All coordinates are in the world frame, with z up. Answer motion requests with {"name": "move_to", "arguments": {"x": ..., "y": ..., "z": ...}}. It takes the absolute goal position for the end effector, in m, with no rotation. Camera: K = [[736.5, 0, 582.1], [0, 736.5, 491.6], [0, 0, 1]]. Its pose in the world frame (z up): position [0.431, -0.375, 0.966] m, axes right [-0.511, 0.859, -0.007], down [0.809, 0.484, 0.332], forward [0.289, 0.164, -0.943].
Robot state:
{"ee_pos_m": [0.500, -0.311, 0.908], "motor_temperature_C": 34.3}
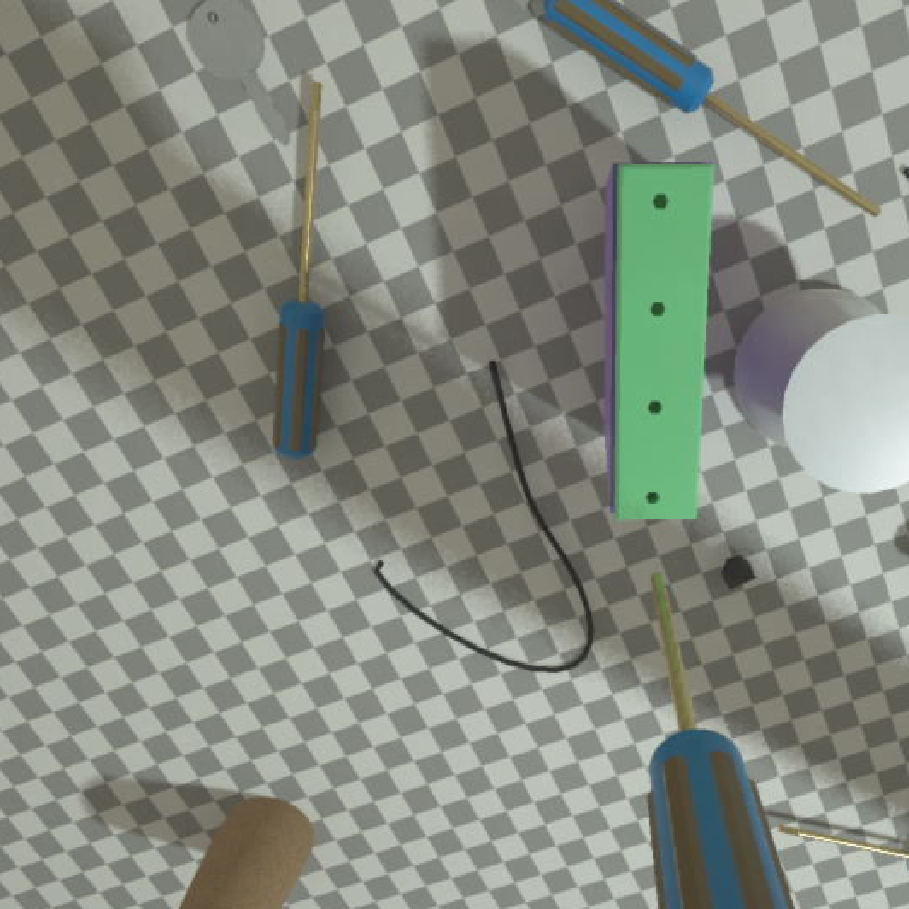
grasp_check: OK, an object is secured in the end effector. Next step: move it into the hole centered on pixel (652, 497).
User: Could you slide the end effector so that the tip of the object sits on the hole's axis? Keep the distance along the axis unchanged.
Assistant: {"name": "move_to", "arguments": {"x": 0.484, "y": -0.321, "z": 0.908}}
